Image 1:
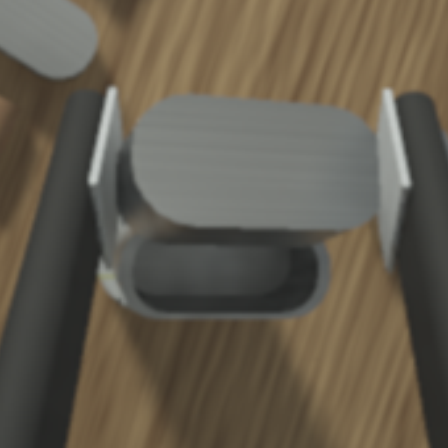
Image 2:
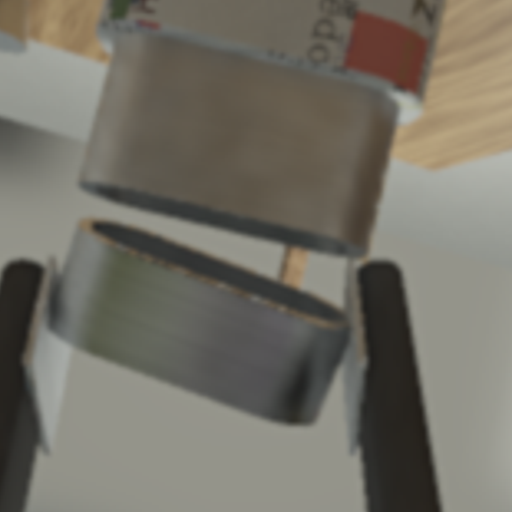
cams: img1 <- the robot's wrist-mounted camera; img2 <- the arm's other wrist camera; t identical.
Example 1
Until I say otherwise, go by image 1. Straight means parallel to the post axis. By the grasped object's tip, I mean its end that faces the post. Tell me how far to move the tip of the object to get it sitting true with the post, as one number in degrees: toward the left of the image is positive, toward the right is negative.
-8°

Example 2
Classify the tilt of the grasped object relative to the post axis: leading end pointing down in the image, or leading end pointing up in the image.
down

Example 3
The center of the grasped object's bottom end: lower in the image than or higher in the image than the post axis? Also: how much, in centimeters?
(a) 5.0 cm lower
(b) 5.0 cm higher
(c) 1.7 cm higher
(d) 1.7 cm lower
c

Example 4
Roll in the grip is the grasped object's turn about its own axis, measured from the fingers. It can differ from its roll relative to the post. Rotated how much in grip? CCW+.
+3°

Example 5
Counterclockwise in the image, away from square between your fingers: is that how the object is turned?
Yes
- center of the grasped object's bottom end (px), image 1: [233, 186]
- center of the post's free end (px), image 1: [227, 271]
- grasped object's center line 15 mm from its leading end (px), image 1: [261, 166]
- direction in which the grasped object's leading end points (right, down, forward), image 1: [-0.33, 0.29, 0.90]
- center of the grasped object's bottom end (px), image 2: [218, 270]
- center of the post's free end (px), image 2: [222, 221]
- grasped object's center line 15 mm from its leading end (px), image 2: [188, 352]
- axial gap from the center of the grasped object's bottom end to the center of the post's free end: 0.5 cm
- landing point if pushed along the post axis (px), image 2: [226, 238]
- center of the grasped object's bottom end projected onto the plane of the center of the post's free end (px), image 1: [227, 185]
